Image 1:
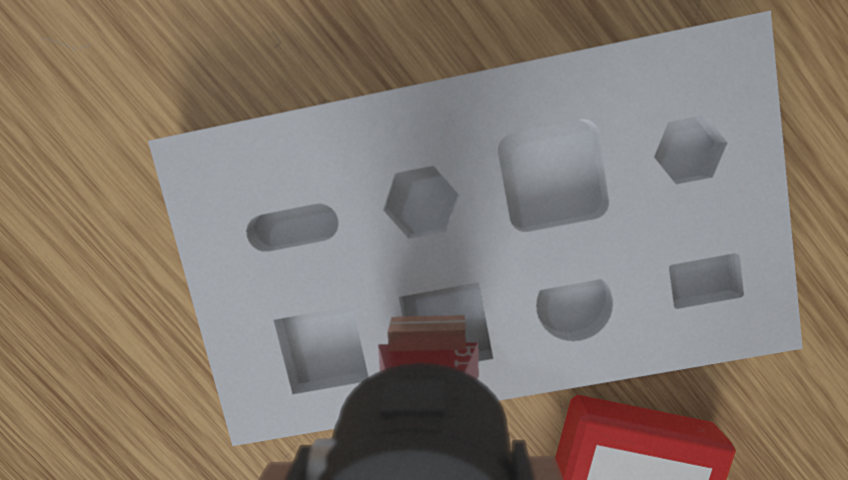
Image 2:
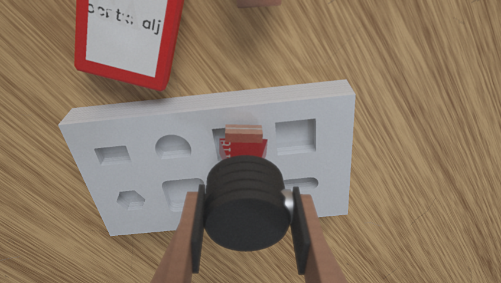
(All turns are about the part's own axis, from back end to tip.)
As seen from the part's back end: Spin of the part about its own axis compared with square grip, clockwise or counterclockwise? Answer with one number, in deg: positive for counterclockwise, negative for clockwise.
0
